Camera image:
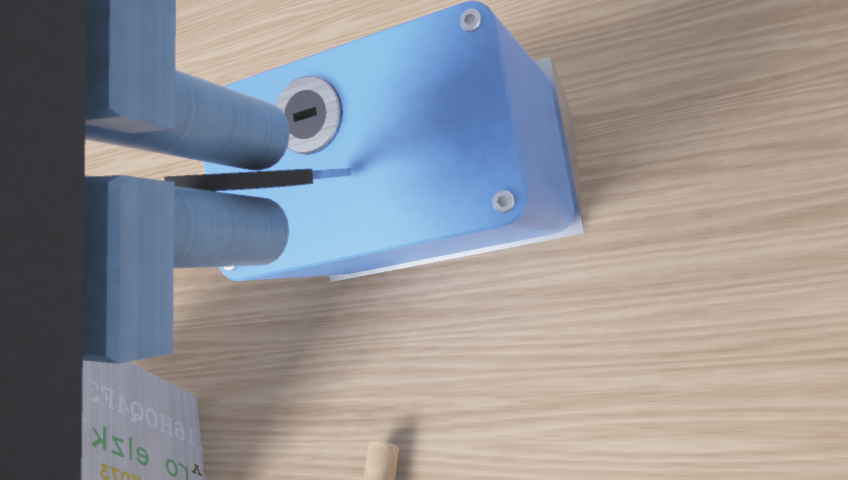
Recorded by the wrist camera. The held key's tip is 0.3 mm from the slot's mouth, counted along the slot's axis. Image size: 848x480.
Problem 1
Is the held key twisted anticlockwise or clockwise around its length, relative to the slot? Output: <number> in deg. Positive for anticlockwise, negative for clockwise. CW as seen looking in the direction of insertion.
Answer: -11
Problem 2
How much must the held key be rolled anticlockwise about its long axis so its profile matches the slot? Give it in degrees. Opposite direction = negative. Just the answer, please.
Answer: 11
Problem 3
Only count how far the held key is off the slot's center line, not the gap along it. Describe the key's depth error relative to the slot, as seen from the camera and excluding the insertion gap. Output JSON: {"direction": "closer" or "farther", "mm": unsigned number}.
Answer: {"direction": "closer", "mm": 16.7}
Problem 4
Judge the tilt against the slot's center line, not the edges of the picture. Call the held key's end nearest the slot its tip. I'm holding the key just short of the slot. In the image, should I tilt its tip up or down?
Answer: Down
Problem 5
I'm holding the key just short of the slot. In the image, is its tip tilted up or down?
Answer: Up
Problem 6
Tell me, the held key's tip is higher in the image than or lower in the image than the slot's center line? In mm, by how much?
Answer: Lower, 10.9 mm
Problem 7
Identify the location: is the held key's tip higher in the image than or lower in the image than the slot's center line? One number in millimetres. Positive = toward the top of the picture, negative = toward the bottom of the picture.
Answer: -10.9
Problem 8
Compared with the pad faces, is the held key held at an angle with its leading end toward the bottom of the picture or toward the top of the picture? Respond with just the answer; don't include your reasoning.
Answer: Up
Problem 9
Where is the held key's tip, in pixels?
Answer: (347,172)
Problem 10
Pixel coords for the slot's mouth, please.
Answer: (304,114)
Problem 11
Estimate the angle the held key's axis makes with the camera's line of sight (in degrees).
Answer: 27°
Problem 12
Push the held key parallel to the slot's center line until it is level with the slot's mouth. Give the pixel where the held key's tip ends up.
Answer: (347,172)
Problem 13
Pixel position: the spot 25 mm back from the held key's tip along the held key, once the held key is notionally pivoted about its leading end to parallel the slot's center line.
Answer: (289,158)
